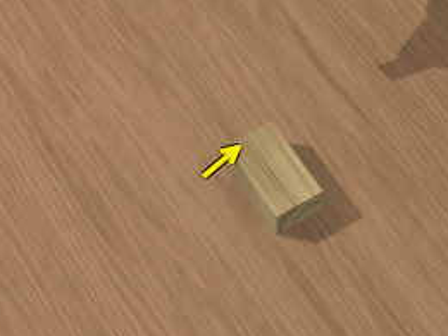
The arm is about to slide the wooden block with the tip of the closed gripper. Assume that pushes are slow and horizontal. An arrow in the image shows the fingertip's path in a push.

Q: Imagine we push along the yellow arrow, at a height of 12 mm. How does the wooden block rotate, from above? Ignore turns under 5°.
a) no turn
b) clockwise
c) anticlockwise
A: b
